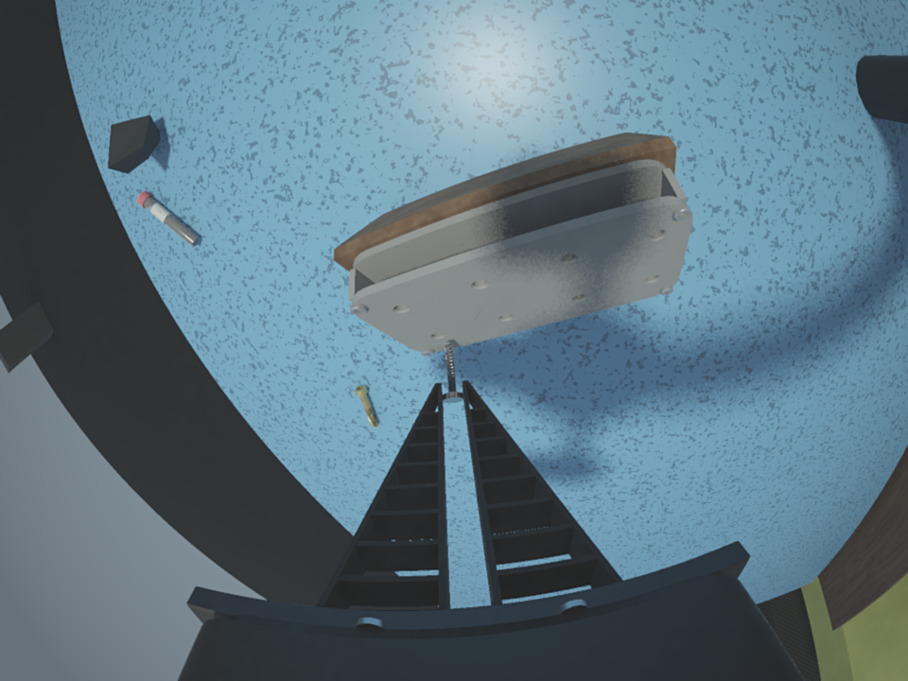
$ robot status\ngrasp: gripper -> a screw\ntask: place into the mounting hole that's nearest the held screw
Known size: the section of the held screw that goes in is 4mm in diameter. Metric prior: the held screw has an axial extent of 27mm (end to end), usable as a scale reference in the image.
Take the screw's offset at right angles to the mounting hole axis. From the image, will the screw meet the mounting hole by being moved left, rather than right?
Yes
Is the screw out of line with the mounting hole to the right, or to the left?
right
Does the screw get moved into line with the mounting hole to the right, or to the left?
left
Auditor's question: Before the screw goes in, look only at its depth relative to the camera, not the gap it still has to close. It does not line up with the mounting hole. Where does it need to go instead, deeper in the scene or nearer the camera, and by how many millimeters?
Nearer the camera, 3 mm
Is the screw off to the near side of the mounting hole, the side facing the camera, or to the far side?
far
